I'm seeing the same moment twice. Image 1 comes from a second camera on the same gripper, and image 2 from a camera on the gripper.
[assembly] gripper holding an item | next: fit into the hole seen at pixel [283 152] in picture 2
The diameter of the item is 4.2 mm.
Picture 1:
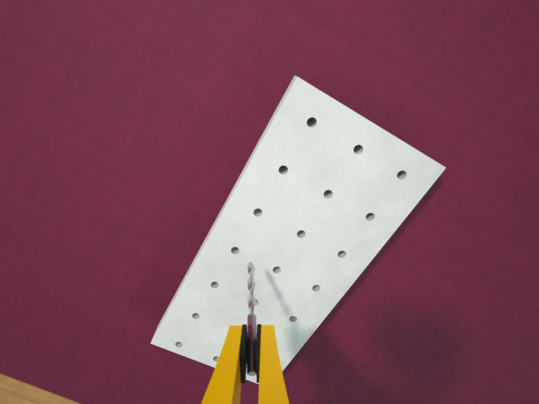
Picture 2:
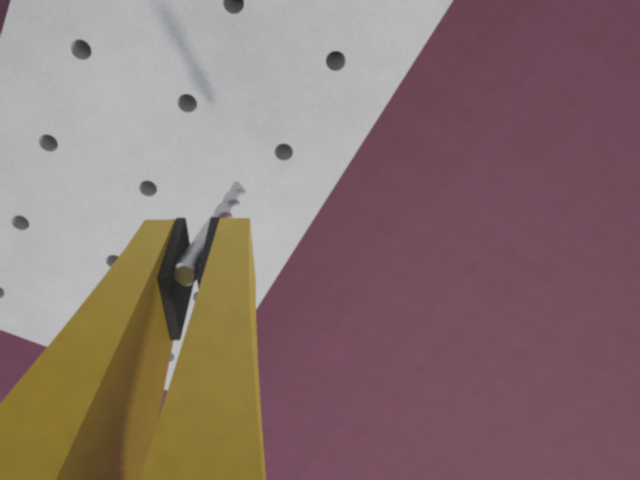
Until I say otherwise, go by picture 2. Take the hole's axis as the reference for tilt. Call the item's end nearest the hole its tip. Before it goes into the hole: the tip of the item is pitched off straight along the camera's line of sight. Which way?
Away from the lens

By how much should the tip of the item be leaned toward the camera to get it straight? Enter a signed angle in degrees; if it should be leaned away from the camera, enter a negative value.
12°

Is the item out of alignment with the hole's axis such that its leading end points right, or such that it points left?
Right

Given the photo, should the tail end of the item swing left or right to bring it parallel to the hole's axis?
Right

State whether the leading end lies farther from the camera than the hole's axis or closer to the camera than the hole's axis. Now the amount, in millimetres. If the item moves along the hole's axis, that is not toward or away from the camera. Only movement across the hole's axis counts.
4.1 mm farther

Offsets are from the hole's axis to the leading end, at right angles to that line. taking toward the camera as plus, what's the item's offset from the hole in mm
-4.1 mm

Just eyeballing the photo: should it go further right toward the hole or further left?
It should go further right.

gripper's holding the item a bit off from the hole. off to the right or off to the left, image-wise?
to the left
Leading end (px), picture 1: (251, 264)
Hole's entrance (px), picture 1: (235, 250)
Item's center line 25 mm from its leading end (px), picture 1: (251, 302)
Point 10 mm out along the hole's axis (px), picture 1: (233, 259)
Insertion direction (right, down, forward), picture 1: [-0.01, -0.40, 0.92]
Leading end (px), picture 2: (239, 188)
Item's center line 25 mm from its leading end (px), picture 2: (222, 216)
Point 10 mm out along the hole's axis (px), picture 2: (282, 167)
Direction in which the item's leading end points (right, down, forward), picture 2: [0.03, -0.32, 0.95]
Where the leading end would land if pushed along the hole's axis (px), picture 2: (245, 159)
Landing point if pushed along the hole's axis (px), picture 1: (252, 247)
